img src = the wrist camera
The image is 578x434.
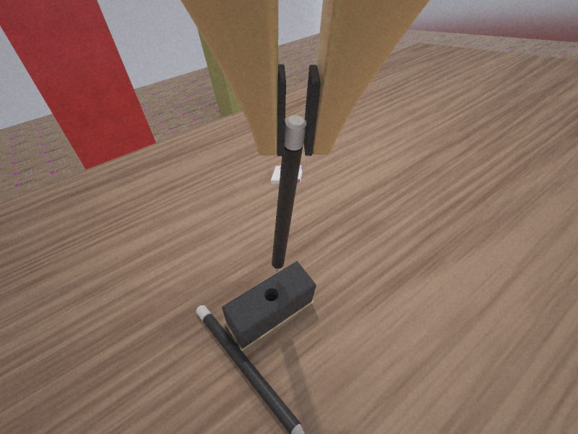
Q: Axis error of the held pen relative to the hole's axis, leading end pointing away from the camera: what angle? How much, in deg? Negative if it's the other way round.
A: +0.5

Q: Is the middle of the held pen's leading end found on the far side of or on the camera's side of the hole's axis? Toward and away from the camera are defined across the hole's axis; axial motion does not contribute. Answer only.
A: Far side

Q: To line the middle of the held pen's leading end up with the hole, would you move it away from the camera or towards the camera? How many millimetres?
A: 13 mm towards

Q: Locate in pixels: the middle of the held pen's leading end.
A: (276, 271)

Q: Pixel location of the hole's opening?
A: (271, 294)

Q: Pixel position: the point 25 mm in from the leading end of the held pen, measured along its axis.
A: (279, 249)

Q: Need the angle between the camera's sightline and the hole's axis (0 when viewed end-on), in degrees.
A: 23.2

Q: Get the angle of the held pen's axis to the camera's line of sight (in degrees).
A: 26.8

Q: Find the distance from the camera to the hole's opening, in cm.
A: 20.0 cm

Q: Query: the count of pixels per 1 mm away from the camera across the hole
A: 1.6

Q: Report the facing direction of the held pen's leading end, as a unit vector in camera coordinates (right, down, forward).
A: [-0.09, 0.58, 0.81]

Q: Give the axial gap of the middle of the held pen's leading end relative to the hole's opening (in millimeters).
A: 6

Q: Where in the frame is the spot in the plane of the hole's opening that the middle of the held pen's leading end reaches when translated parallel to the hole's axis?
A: (276, 275)
